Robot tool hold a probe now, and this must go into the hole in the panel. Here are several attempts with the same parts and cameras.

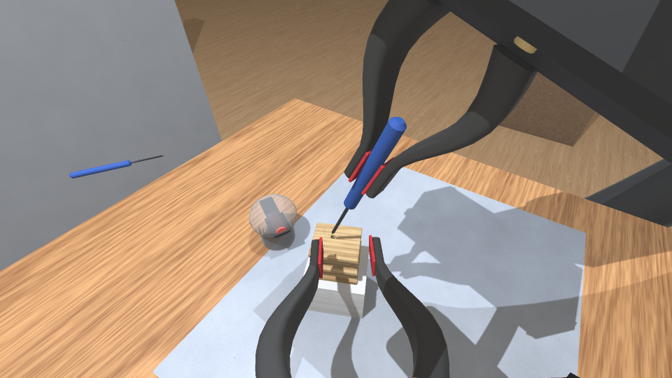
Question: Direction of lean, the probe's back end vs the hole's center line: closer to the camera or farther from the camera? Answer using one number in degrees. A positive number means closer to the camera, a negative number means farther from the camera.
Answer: 14

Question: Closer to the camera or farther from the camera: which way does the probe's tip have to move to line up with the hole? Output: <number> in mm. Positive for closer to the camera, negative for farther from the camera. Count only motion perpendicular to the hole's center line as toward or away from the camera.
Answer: -2.6
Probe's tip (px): (332, 233)

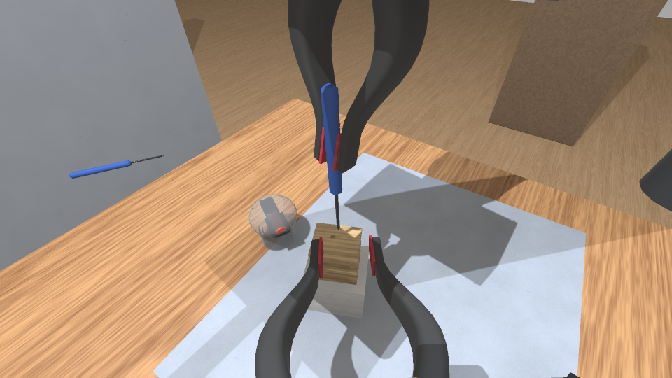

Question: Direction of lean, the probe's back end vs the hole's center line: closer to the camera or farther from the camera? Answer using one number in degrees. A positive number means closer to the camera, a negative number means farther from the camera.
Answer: 5

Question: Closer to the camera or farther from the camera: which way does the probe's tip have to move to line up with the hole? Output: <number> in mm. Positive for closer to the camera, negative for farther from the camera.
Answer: 0.1
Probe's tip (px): (338, 229)

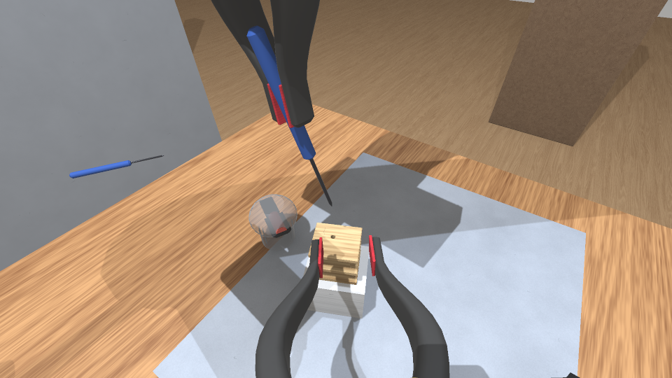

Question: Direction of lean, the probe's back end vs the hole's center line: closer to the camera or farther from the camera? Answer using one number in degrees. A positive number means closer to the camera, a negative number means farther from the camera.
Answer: -2

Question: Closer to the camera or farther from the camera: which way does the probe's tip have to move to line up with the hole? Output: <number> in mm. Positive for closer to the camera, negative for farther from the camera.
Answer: 1.0
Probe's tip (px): (331, 206)

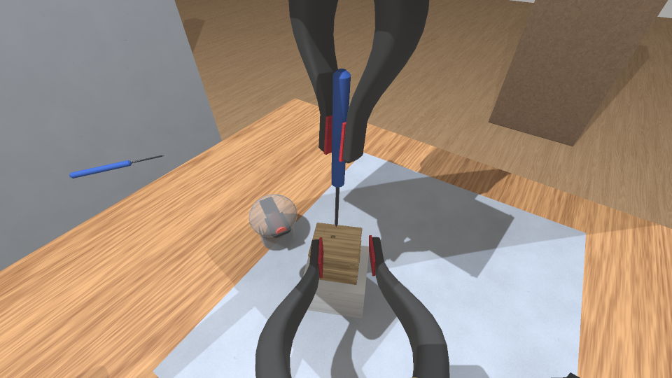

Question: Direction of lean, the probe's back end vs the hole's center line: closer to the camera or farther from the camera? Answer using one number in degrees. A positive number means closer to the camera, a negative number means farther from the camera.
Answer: 2

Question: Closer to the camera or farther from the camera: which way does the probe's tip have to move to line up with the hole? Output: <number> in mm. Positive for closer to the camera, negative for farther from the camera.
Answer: -0.4
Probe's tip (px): (336, 226)

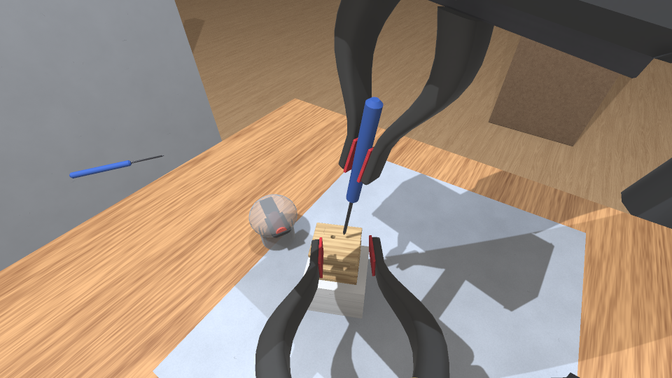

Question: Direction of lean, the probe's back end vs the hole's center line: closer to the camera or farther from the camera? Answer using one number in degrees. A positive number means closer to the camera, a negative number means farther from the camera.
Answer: 7

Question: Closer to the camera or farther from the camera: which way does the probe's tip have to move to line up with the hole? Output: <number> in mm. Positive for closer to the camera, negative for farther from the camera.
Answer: -2.0
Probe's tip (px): (343, 234)

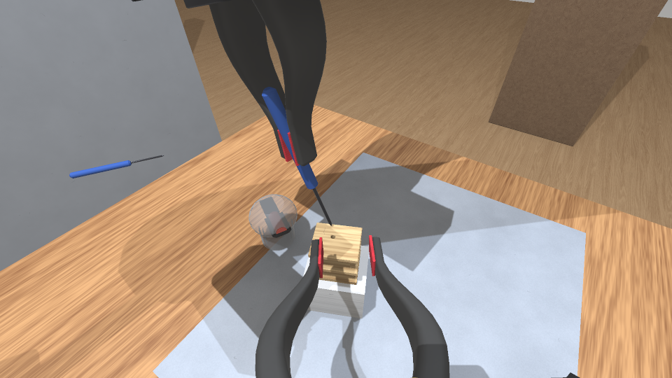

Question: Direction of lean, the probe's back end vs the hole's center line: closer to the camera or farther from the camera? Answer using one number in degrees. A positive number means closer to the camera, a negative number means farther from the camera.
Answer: -1

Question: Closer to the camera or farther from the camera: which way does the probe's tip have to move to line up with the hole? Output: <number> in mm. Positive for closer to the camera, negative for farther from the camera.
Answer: 7.9
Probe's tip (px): (331, 225)

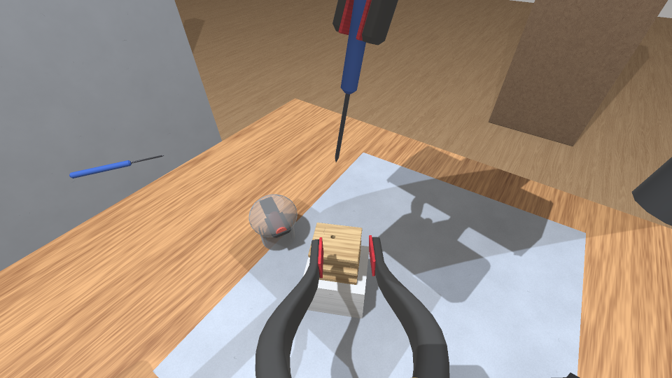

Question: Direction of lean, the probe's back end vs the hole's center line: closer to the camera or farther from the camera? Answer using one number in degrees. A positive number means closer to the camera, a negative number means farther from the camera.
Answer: -3

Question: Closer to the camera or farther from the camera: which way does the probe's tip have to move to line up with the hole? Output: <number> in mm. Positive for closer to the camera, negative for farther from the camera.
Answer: -0.6
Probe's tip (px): (335, 162)
